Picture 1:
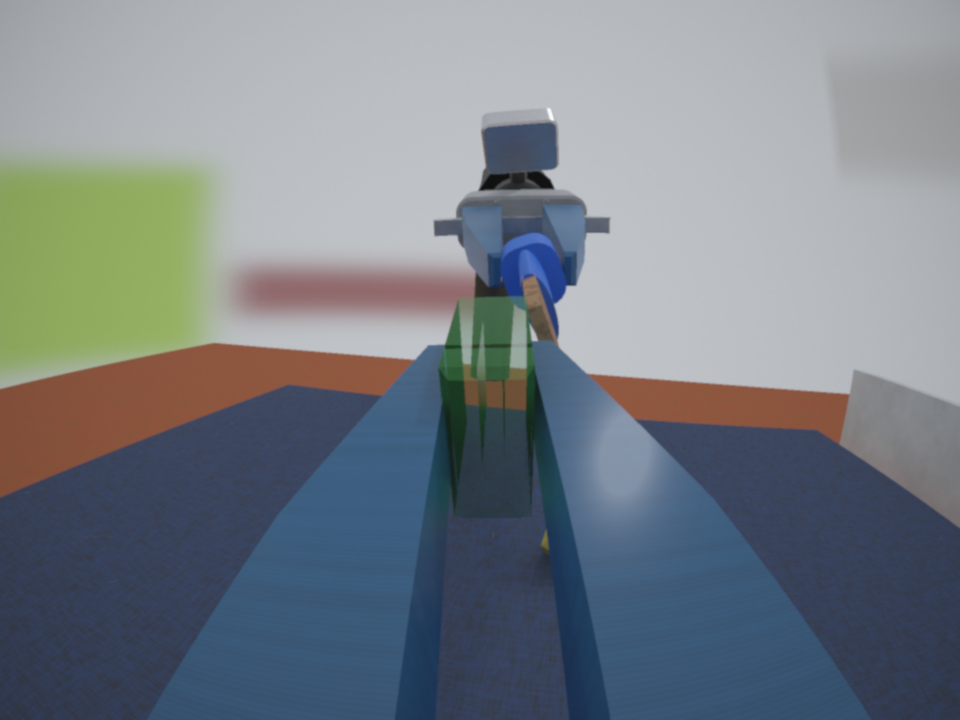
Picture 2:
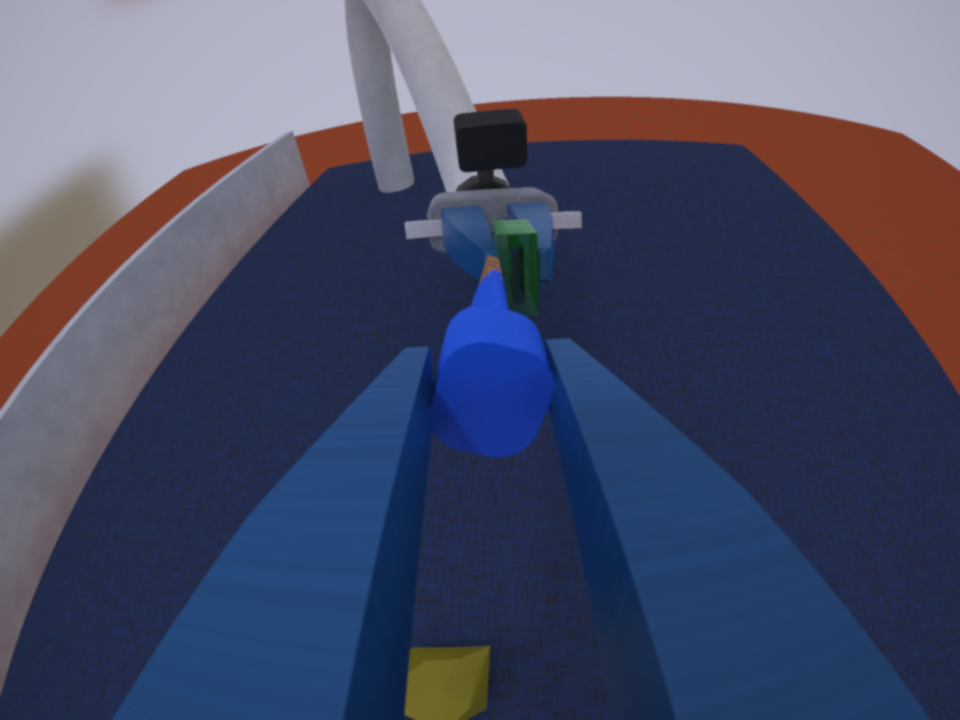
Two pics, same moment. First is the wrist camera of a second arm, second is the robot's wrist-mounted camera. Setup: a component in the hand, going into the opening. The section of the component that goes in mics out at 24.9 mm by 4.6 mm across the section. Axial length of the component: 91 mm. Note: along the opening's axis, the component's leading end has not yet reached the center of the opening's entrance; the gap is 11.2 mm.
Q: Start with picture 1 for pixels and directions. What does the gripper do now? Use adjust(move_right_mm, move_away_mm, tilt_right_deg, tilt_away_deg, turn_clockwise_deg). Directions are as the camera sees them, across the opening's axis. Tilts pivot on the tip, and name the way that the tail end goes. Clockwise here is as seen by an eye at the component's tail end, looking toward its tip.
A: adjust(-14.9, -0.5, 0, 0, -19)
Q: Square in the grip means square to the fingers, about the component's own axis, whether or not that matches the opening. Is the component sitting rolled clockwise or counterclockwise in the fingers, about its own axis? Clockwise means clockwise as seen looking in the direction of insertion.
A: clockwise
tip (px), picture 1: (546, 343)
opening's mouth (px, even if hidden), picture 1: (494, 363)
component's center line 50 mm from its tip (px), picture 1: (536, 290)
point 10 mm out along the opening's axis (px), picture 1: (495, 347)
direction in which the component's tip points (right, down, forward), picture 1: [-0.05, 0.45, -0.89]
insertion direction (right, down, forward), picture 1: [-0.05, 0.45, -0.89]
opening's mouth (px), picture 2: (518, 276)
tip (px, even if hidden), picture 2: (484, 284)
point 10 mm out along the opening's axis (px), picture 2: (520, 282)
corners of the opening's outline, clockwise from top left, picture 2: (511, 247), (523, 247), (525, 303), (513, 304)
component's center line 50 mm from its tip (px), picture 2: (487, 332)
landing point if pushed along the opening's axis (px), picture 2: (484, 276)
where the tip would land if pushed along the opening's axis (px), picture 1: (550, 361)
